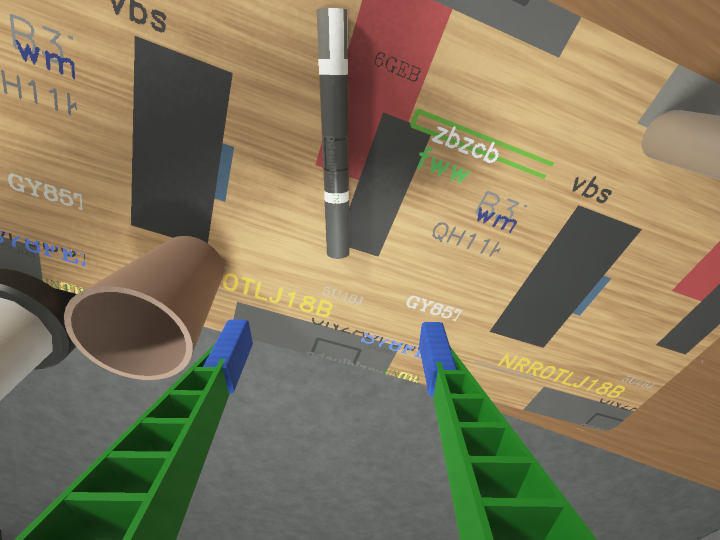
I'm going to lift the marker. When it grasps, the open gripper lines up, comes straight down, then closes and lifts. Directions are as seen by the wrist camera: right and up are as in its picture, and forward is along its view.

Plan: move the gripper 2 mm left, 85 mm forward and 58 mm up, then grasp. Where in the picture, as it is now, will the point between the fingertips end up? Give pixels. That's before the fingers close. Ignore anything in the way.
(341, 218)

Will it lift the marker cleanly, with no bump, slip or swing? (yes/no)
no
